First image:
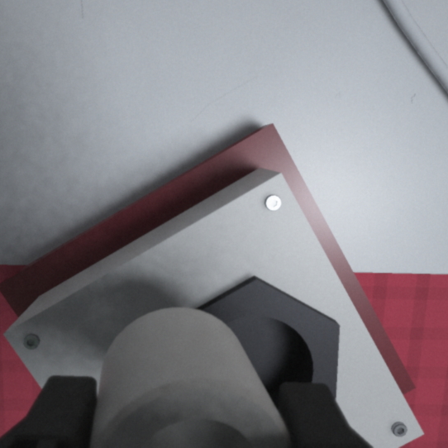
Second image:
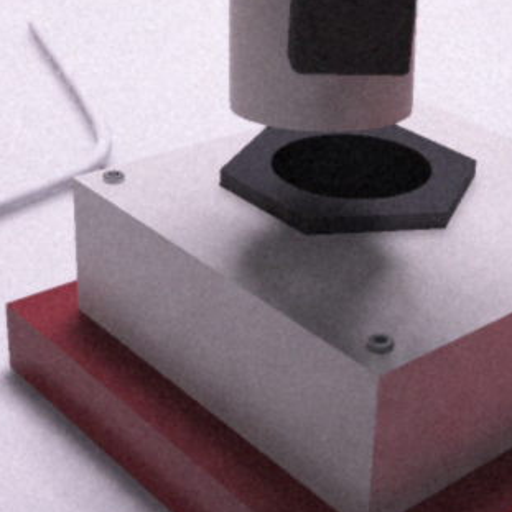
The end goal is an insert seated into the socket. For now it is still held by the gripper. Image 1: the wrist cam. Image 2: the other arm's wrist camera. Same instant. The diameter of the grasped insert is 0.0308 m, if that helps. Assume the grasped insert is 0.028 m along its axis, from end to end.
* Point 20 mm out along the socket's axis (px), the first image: (270, 421)
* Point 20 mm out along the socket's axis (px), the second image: (357, 66)
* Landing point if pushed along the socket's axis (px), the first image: (176, 334)

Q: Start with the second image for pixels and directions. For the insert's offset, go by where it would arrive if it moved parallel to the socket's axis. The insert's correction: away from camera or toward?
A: Away from the camera.
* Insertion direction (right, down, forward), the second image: [-0.07, 0.91, 0.40]
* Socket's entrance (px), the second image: (351, 164)
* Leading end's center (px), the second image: (321, 106)
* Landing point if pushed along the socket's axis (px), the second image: (316, 214)
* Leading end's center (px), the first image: (175, 377)
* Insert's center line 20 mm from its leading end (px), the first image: (187, 442)

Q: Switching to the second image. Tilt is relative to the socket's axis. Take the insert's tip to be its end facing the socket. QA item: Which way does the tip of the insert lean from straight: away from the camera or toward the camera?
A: The tip leans 6° toward the camera.

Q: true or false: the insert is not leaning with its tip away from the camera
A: true
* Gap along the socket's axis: 20.3 mm
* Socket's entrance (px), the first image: (254, 372)

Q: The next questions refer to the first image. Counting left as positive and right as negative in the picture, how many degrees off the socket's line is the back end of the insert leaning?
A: -6°

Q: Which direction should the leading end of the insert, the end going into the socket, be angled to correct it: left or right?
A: right
